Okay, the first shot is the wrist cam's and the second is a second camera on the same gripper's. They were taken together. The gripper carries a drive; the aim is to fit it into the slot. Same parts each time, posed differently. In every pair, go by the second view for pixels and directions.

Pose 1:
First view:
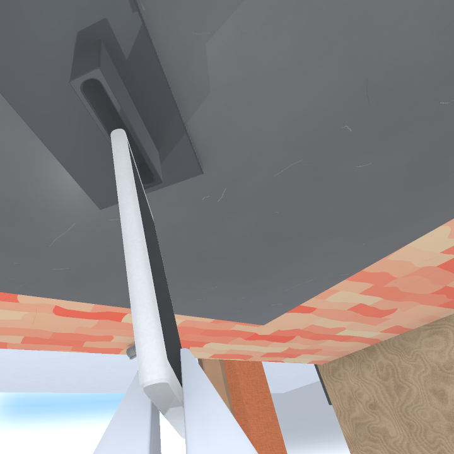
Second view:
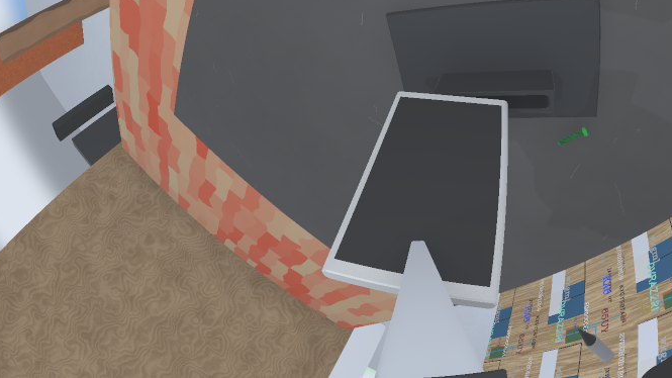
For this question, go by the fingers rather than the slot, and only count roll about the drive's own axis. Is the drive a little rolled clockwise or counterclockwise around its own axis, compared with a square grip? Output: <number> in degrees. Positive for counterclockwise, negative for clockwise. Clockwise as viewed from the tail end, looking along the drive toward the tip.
0

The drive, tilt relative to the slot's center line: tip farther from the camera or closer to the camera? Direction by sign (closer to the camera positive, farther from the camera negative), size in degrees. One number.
4

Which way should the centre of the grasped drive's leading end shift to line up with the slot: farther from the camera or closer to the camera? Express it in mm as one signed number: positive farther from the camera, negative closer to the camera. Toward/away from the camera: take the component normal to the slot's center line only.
-3.0

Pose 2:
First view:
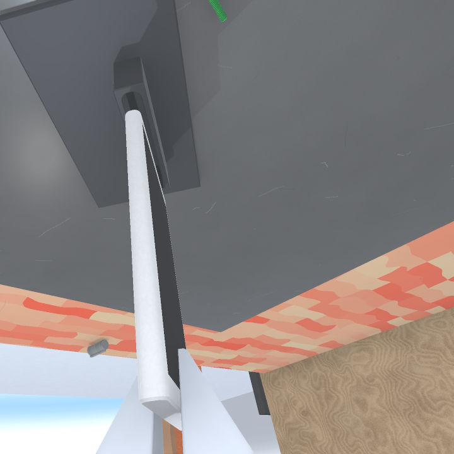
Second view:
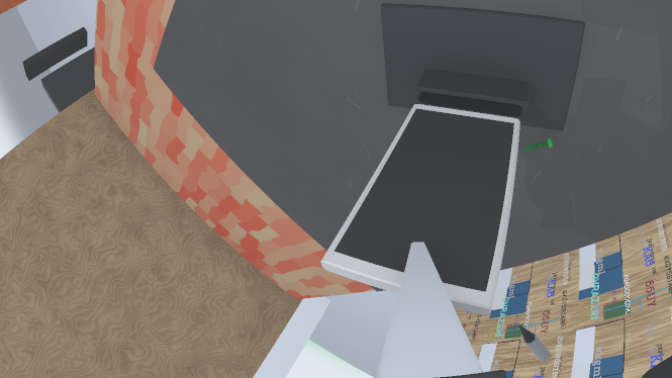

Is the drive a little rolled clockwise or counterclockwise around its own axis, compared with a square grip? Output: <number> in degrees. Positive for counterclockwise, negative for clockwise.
0

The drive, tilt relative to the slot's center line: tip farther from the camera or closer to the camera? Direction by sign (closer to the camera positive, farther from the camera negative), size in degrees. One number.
0

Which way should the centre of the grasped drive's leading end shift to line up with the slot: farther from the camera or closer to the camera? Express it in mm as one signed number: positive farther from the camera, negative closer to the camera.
0.0

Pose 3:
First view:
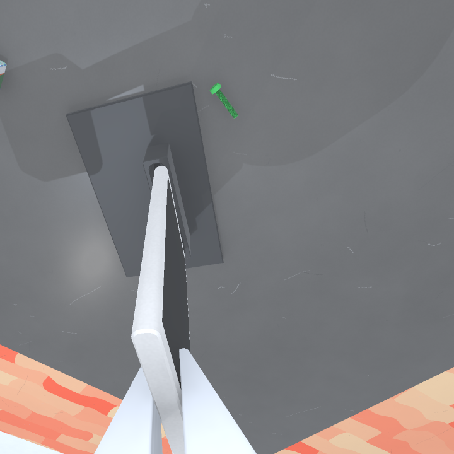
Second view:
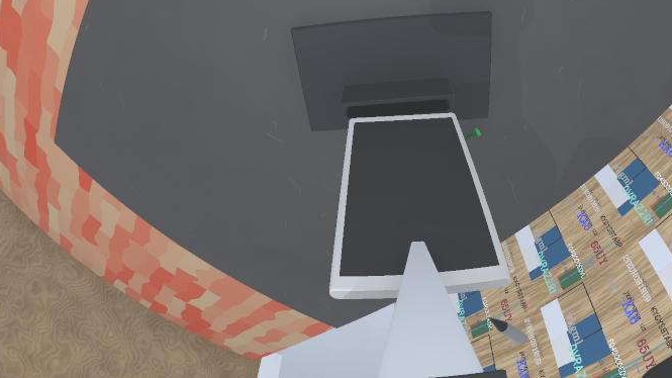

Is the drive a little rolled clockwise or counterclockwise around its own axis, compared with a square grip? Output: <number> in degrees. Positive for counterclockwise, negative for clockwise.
-1

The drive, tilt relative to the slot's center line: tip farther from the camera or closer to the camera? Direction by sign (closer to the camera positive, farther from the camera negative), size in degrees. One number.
2

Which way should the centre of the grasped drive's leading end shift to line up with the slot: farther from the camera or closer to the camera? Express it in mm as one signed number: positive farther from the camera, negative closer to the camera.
-2.1
